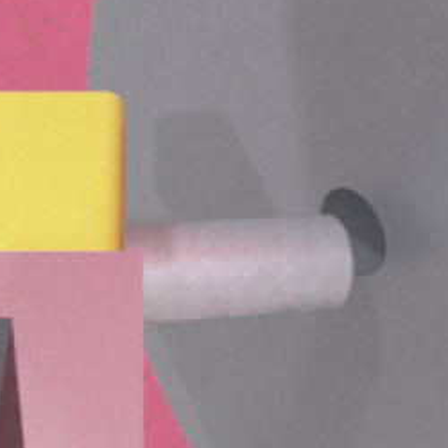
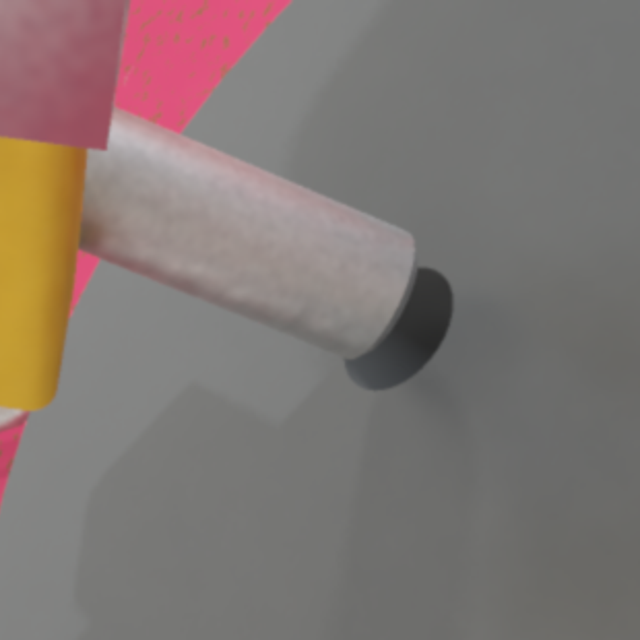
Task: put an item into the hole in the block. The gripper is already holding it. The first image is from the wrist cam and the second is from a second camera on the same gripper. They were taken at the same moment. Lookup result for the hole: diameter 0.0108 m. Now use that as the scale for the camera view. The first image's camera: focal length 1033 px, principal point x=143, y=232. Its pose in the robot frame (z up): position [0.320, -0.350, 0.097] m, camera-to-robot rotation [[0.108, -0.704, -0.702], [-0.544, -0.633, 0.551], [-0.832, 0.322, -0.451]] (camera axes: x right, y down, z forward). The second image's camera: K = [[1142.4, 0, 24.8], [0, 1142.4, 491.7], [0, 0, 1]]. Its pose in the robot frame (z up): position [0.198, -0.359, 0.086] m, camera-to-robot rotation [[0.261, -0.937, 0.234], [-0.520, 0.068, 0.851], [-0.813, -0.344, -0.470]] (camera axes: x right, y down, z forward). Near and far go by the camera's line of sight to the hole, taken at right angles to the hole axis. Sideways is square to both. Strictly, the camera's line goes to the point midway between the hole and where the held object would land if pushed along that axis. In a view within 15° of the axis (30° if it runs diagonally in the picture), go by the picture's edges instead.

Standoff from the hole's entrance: 5 mm
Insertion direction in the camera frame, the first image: [0.83, -0.32, 0.45]
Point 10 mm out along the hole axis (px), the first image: x=285, y=261
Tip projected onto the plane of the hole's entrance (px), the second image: x=422, y=324

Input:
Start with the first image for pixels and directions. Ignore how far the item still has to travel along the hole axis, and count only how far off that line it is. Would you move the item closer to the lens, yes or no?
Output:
No
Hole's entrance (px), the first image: x=352, y=232
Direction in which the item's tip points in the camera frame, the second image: [0.93, 0.35, 0.14]

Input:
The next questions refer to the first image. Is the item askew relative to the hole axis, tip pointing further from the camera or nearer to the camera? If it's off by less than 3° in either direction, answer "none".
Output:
Nearer
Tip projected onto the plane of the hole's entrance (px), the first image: x=366, y=247
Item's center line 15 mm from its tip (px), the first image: x=210, y=269
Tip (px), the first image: x=337, y=261

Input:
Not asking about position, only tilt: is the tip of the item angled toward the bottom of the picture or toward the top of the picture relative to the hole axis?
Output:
Down
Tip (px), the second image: x=384, y=299
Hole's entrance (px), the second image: x=396, y=328

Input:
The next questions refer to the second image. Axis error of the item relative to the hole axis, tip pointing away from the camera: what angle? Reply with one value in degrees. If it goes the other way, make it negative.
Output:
-18

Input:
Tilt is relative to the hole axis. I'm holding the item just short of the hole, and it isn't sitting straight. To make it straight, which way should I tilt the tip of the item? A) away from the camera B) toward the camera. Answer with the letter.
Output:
A
